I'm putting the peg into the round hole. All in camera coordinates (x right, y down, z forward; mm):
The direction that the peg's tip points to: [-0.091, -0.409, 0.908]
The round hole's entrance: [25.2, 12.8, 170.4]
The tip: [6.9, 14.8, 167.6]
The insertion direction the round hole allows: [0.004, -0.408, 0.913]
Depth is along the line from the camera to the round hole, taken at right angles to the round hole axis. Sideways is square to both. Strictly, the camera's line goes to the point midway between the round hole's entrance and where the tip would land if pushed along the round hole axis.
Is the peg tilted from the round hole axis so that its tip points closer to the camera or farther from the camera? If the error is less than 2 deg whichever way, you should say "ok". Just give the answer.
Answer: ok
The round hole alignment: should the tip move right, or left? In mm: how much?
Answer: Right, 18.2 mm
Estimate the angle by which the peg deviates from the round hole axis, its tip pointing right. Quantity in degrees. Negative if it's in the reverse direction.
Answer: -5
